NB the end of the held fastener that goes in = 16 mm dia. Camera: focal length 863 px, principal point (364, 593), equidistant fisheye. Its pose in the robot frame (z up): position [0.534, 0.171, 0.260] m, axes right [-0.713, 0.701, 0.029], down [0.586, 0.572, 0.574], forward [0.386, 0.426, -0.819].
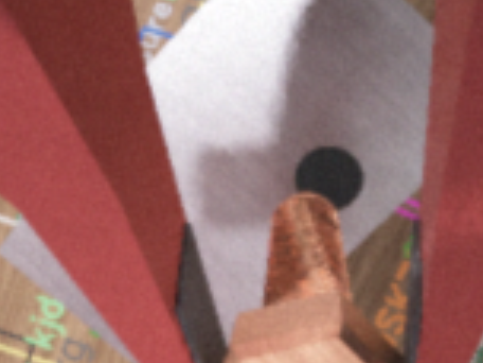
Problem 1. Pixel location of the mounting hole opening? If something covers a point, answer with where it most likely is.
(329, 179)
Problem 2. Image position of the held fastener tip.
(305, 224)
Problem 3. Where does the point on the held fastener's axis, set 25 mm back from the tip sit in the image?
(306, 255)
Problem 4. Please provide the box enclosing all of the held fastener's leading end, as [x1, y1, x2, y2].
[274, 195, 336, 252]
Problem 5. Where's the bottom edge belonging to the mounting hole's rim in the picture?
(329, 212)
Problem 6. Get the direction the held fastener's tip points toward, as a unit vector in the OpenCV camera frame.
[-0.07, -0.64, 0.77]
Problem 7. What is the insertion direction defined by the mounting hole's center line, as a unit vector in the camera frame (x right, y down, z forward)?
[-0.03, -0.57, 0.82]
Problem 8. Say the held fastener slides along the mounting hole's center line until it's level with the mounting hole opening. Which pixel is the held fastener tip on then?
(308, 211)
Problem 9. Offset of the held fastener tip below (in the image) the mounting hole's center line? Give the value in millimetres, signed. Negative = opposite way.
8
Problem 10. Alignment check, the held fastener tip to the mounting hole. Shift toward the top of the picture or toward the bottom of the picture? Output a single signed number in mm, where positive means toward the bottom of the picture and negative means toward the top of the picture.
-8
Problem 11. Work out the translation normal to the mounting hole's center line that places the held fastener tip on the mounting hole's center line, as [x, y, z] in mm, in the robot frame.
[-9.7, -2.2, 0.0]
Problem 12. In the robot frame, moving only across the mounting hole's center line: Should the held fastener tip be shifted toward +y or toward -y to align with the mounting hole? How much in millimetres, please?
2 mm -y
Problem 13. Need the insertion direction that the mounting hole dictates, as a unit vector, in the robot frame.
[0.00, 0.00, -1.00]
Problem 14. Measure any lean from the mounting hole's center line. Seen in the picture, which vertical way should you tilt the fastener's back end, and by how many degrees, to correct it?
Up, 5°
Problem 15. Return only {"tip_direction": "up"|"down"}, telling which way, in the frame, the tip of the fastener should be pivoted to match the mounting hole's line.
{"tip_direction": "down"}
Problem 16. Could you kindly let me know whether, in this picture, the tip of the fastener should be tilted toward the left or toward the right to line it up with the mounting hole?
The tip should be tilted toward the right.
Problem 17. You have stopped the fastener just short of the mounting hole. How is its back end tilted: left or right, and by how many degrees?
Right, 2°
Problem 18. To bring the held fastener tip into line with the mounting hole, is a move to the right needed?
Yes
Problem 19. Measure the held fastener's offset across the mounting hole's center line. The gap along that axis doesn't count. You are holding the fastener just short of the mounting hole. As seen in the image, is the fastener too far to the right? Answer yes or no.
No
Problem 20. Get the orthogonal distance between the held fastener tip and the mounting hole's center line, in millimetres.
10
